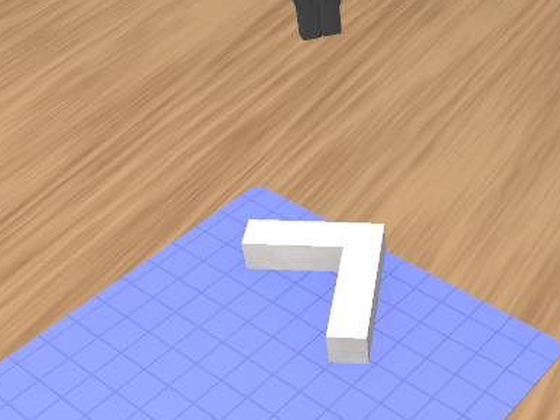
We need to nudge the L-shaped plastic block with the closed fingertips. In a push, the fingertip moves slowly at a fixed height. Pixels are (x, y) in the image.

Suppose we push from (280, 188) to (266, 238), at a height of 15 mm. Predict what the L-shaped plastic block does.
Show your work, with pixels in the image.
In the image, it goes mostly down.
The center of mass is at (333, 271). Projected to the push's height, it's at (332, 264).
The push's line passes left of the center of mass.
Pushing down, left of the center of mass, turns it counterclockwise.
Answer: It slides, and turns counterclockwise by about 15° (seen from above).
